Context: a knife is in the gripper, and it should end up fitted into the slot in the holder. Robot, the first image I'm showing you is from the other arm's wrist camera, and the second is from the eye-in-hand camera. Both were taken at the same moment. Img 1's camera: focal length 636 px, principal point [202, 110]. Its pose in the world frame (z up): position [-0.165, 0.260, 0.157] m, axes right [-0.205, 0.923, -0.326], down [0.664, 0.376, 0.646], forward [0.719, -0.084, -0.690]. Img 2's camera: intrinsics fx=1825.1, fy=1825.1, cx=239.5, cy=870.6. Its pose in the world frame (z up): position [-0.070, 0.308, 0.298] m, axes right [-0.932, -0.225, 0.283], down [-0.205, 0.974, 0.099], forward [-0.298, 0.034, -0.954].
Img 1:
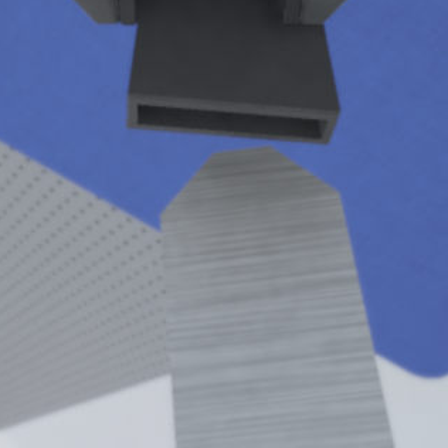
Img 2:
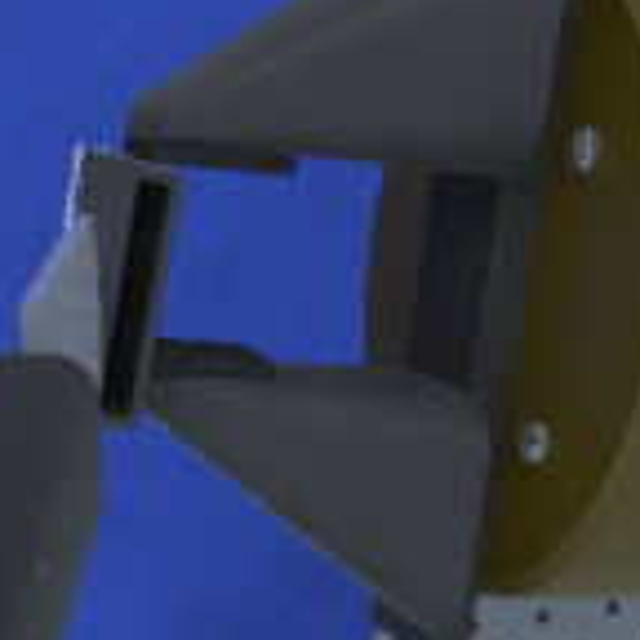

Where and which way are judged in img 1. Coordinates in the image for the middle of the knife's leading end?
[241, 150]

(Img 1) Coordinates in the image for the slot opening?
[231, 122]

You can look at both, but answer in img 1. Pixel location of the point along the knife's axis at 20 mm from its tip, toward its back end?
[262, 300]

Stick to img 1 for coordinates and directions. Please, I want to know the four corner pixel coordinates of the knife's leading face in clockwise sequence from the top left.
[213, 152], [269, 145], [269, 148], [213, 155]

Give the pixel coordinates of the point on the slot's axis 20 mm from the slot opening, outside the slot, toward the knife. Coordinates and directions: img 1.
[235, 254]

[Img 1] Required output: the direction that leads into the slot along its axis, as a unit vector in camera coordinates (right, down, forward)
[0.01, -0.71, 0.70]

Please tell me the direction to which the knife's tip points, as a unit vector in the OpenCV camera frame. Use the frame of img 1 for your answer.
[-0.09, -0.86, 0.51]

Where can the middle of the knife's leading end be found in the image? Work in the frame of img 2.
[95, 312]

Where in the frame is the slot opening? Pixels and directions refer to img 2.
[133, 301]

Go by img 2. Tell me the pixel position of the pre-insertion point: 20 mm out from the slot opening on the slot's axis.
[169, 327]

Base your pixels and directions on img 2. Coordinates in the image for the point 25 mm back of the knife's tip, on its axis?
[69, 370]

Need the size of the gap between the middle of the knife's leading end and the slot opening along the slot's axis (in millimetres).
1.1

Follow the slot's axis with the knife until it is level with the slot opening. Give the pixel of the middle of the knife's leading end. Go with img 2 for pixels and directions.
[93, 311]

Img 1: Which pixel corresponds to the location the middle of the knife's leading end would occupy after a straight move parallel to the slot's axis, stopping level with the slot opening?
[241, 144]

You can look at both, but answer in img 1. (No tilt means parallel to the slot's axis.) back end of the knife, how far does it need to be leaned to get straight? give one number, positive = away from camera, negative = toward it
-15°

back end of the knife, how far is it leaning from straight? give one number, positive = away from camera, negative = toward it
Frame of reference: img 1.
+15°

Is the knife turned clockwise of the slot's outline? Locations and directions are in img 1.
No.

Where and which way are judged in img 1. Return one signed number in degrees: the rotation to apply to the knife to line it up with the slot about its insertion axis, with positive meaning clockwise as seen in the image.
12

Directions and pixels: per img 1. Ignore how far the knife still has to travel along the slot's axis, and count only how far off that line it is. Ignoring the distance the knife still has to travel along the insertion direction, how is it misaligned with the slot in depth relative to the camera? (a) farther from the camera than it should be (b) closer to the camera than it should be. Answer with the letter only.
a

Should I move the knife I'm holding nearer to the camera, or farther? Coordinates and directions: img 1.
I should move it nearer.

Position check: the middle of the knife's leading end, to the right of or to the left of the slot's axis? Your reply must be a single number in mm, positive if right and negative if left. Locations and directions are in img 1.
+1.2

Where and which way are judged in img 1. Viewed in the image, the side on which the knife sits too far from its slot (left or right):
Right

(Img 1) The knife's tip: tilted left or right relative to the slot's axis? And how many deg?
5° left
